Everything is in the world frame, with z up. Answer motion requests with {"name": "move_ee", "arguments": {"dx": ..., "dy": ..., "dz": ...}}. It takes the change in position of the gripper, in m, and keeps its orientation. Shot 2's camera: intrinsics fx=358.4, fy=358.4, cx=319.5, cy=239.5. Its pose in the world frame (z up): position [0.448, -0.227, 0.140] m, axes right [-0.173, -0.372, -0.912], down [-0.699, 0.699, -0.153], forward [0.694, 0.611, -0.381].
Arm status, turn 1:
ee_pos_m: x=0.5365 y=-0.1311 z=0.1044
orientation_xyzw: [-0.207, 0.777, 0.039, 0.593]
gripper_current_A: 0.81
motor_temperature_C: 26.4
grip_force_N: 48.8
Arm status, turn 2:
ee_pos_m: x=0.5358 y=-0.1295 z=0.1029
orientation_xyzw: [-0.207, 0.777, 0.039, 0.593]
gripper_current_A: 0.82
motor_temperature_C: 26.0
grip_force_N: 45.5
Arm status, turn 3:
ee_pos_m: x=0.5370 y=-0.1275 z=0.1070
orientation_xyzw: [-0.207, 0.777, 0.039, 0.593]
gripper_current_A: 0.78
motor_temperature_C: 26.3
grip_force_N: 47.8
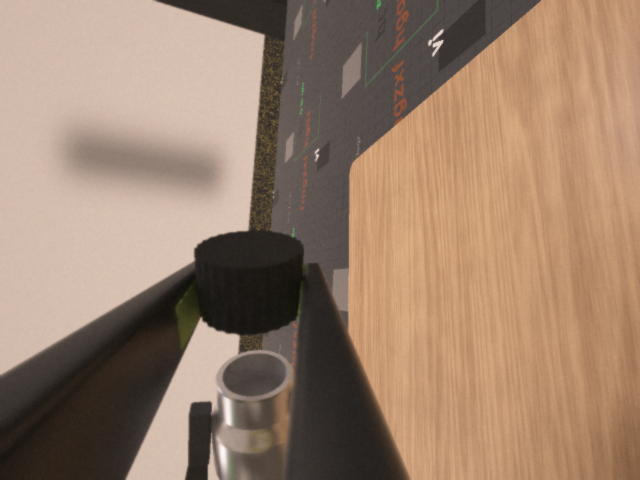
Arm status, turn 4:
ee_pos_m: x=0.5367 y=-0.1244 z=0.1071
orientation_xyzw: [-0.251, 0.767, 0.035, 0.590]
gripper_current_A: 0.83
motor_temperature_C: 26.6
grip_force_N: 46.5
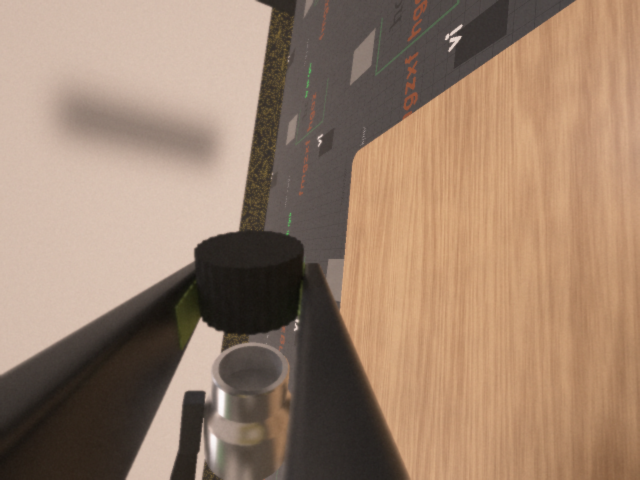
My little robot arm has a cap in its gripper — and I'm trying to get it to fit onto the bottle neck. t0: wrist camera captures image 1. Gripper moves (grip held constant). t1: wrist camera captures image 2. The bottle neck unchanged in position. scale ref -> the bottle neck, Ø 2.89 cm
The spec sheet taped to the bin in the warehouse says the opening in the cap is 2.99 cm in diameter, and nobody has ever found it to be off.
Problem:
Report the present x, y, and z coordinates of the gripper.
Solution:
x=0.5367 y=-0.1244 z=0.1071

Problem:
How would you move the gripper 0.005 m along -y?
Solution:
{"name": "move_ee", "arguments": {"dx": 0.0000, "dy": -0.0050, "dz": 0.0000}}
